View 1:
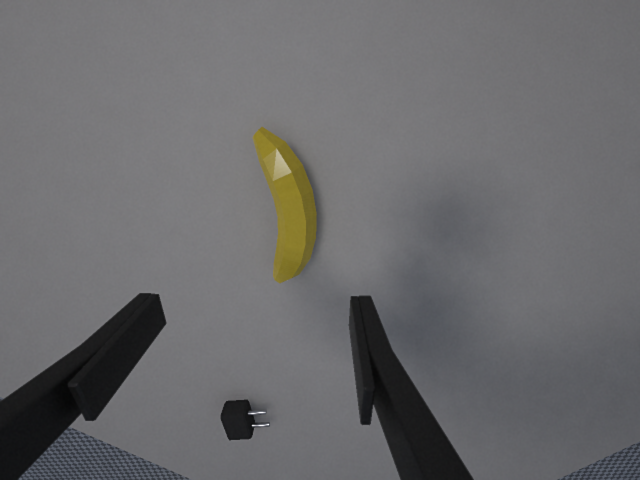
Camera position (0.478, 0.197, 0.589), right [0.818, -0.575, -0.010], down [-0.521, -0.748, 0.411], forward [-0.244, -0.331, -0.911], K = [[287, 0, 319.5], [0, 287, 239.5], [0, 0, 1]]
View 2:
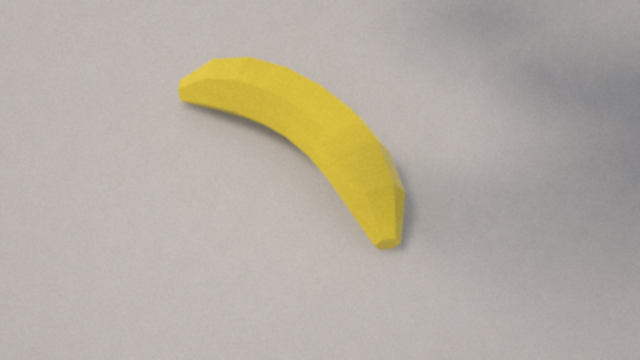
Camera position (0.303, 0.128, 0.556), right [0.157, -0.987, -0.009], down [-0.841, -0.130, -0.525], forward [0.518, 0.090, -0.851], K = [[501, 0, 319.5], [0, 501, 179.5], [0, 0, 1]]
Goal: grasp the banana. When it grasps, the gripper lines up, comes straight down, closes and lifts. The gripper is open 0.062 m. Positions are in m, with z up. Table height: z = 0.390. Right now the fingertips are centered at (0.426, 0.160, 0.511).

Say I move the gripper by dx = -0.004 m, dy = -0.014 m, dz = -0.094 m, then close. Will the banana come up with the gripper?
No

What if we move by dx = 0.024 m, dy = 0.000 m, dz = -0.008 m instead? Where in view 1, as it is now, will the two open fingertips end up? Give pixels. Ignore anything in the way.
(223, 261) and (407, 263)
